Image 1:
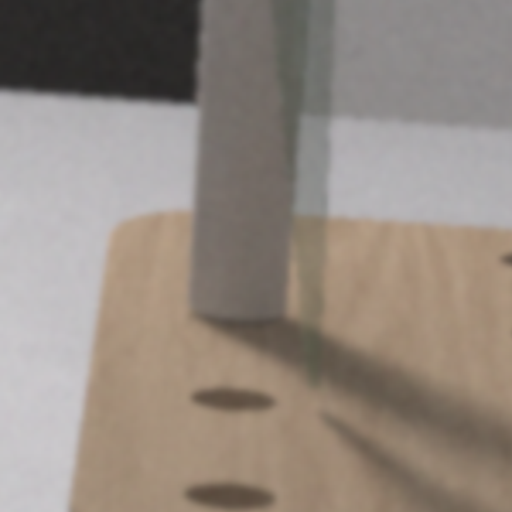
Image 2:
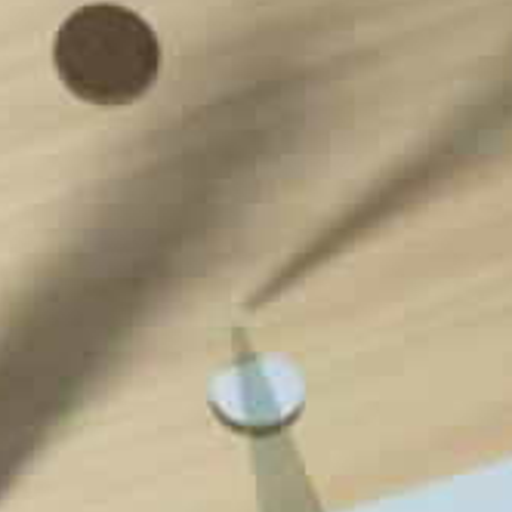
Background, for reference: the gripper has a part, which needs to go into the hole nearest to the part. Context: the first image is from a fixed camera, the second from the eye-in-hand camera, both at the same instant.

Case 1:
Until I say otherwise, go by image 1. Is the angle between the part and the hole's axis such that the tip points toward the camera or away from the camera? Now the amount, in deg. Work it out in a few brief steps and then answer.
If it were straight, the part would be seen about 75° from end-on
It's seen about 67° from end-on
Its tail end leans 75 - 67 = 8° toward the camera, so its tip points away from the camera
Answer: away, 8°
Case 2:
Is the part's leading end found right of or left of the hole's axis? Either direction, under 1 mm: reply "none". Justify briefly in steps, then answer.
Tip at (314, 386), hole at (233, 399)
Gap along the axis ≈ 2.2 mm
Pushed straight in, it lands at (313, 407)
Its miss has a component of 79.5 px right
Scale that way ≈ 9.93 px/mm
Offset = 79.5 / 9.93 = 8.0 mm
Answer: right
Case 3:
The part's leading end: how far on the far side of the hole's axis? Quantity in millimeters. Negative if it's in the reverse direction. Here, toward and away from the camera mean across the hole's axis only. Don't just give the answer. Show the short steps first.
Image 1: tip at (314, 386), hole at (233, 399)
Image 2: tip at (237, 330), hole at (257, 395)
Let g be the gap along the axis, d the offset away from image 1's camera, and s the offset to the right in image 1
s ≈ 8.0 mm
In image 1 it looks 1.8 mm out along the axis: 0.96 g + 0.26 d = 1.8
In image 2 it looks -1.8 mm across the axis (right is positive): -0.94 d - 0.35 s = -1.8
Solving: g = 2.2 mm, d = -1.1 mm
Answer: -1.1
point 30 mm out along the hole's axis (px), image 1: (251, 106)
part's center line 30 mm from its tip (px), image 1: (305, 102)
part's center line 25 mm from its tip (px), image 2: (283, 487)
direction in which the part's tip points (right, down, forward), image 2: [-0.19, -0.60, 0.78]
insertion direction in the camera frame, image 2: [-0.04, -0.58, 0.82]
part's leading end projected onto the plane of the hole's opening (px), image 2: (237, 319)
